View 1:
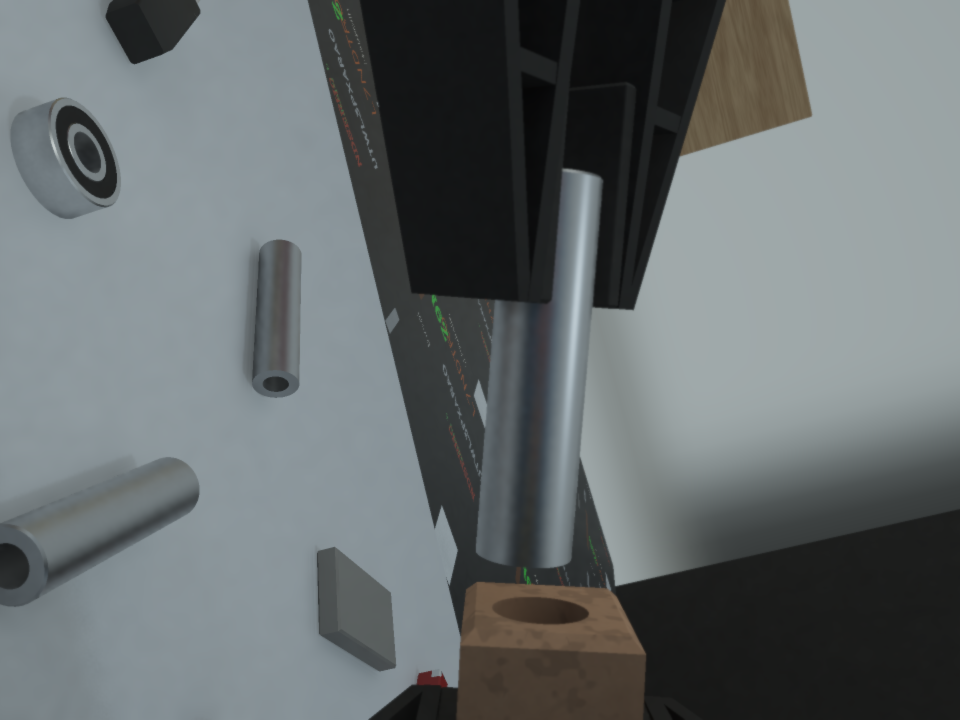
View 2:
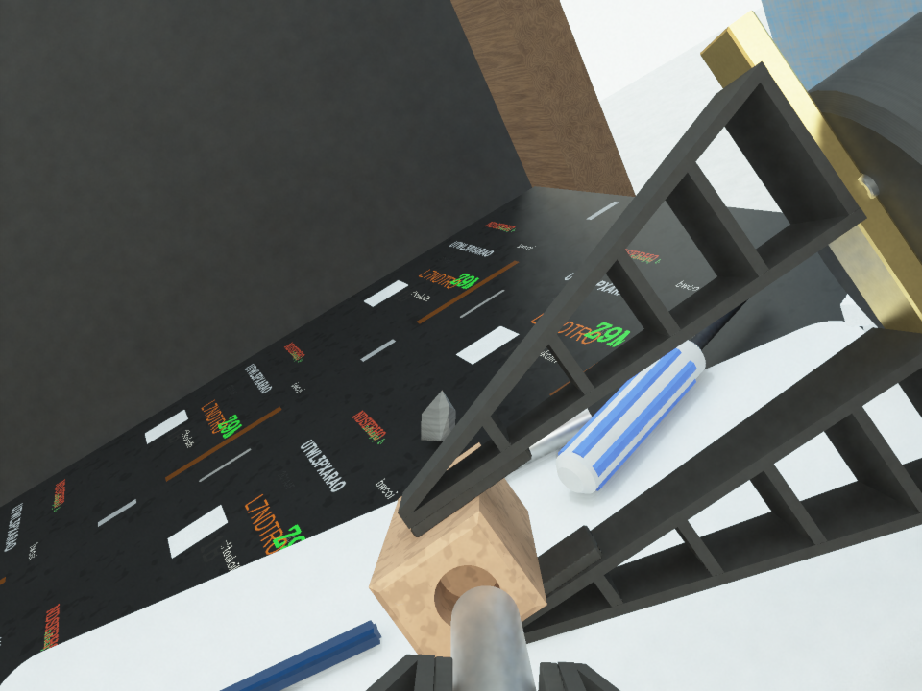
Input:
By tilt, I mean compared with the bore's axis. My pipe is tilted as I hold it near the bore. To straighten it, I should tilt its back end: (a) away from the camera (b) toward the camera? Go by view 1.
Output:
a
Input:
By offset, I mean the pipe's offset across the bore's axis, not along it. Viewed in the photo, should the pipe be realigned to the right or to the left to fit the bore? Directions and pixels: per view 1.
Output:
Right
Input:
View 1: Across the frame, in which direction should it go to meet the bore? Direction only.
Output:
right
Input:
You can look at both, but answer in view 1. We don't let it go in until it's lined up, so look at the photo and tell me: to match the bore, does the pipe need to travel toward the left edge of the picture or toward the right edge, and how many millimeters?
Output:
Toward the right edge, 2 mm
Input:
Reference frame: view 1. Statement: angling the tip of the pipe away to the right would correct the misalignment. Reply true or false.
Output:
true
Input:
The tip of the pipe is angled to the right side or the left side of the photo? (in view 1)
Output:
It is angled to the left side.
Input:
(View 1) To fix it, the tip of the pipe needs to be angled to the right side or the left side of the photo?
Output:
It needs to be angled to the right side.
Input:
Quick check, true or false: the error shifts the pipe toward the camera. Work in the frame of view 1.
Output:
True
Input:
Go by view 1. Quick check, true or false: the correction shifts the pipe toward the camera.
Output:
False
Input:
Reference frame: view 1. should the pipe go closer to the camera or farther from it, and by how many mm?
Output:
farther from the camera, 2 mm
